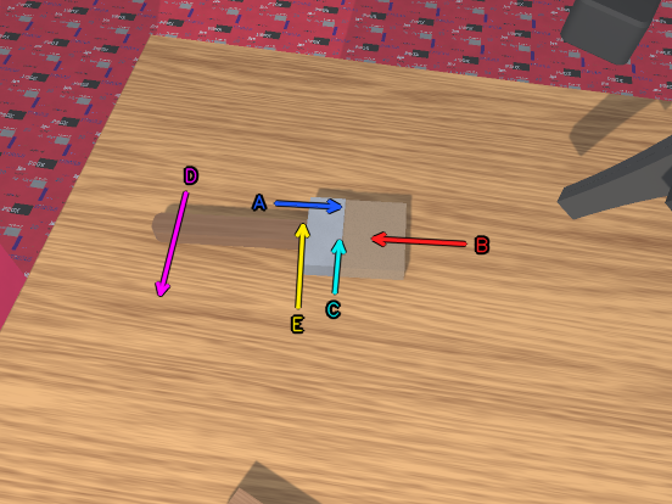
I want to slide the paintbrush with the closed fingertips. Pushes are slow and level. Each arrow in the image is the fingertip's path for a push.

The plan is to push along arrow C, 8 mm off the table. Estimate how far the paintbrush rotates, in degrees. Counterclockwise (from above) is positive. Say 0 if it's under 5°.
15
